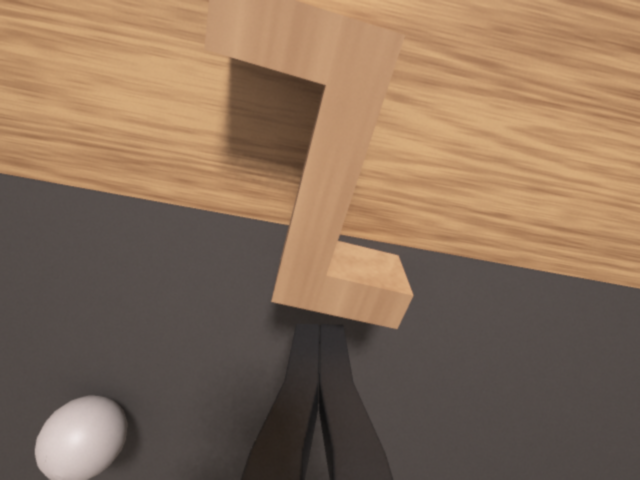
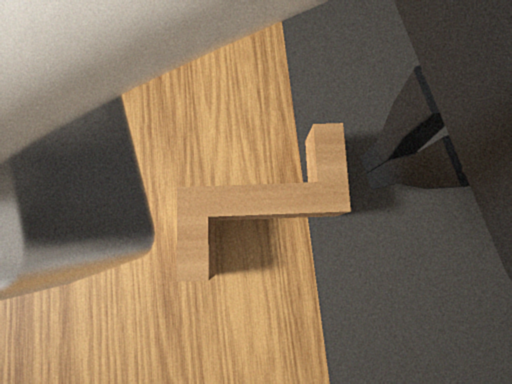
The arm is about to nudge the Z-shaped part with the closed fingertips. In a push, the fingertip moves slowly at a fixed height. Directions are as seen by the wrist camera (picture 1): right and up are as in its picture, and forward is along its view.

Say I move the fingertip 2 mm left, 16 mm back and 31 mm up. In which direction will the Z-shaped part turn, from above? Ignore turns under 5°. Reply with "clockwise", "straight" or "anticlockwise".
straight
